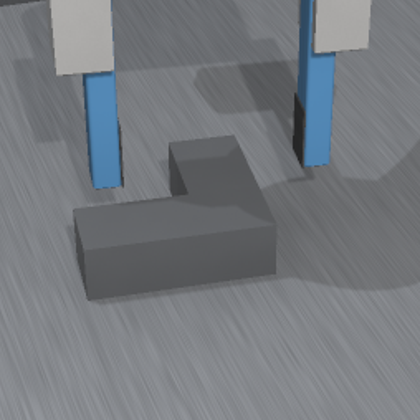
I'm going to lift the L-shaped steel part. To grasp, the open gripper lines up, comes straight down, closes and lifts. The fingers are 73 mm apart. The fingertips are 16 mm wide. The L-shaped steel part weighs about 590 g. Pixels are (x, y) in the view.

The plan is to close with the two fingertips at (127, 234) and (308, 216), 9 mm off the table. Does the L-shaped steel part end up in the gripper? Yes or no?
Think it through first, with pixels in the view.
Way in: a finger hits the L-shaped steel part at (95, 206).
Answer: No
